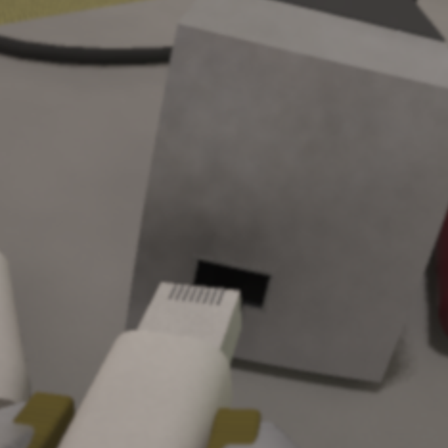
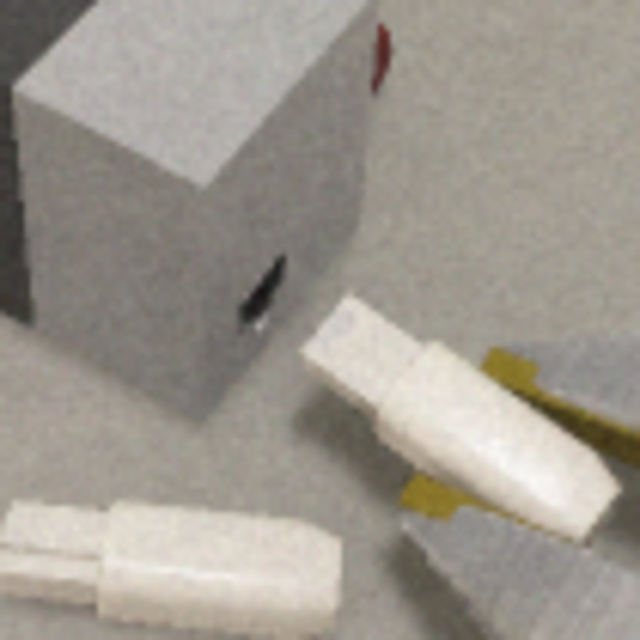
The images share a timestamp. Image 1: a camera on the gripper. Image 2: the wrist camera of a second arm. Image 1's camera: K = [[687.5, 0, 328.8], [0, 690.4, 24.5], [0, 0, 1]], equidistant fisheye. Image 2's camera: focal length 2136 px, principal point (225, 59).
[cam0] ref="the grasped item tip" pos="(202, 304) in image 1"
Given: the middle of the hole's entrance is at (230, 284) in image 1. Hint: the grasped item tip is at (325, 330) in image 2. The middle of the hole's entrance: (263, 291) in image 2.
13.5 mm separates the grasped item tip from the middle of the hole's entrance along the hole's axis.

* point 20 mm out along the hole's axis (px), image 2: (374, 351)
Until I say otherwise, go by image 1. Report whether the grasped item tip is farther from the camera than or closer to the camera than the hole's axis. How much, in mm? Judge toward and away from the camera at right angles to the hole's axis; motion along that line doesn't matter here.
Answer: closer, 5 mm
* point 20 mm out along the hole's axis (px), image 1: (218, 362)
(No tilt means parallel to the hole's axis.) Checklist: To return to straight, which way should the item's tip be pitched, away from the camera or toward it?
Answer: The tip should be pitched 3° away from the camera.
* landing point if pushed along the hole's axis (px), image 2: (249, 289)
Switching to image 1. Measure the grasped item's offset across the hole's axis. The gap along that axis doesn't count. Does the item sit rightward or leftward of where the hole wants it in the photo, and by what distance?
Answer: Leftward, 4 mm
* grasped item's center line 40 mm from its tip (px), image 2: (544, 488)
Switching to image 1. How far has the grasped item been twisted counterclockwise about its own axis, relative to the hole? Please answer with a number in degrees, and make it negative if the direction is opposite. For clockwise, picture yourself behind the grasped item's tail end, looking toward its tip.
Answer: 13
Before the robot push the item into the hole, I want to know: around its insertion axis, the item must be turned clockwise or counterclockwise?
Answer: Clockwise
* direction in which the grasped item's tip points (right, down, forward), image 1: [0.09, -0.25, 0.96]
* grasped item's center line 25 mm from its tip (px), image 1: (152, 426)
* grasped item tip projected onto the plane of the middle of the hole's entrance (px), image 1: (212, 256)
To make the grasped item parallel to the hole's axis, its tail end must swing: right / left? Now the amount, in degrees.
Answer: right, 7 degrees
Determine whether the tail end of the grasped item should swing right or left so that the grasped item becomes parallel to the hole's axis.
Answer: right
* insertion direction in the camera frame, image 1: [-0.04, -0.23, 0.97]
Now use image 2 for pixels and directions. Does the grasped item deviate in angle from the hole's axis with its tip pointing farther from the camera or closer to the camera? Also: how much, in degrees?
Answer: farther, 1 degree
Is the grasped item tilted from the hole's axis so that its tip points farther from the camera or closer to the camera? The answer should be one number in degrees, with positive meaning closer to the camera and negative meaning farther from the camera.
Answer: -1
